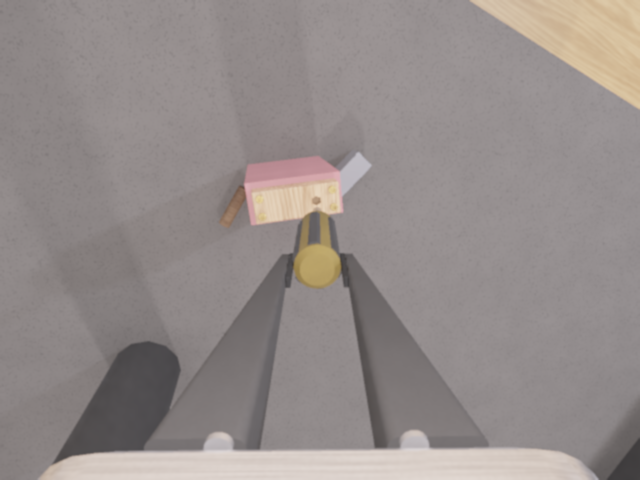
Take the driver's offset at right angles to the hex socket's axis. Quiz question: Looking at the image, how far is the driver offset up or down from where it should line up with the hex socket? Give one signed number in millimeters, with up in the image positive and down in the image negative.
-2.2 mm

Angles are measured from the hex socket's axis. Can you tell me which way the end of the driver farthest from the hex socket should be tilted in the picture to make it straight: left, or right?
Right

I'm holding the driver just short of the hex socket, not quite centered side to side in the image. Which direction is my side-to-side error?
Leftward.

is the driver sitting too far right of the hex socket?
no

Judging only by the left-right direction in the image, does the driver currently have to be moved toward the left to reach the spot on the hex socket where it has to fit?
No
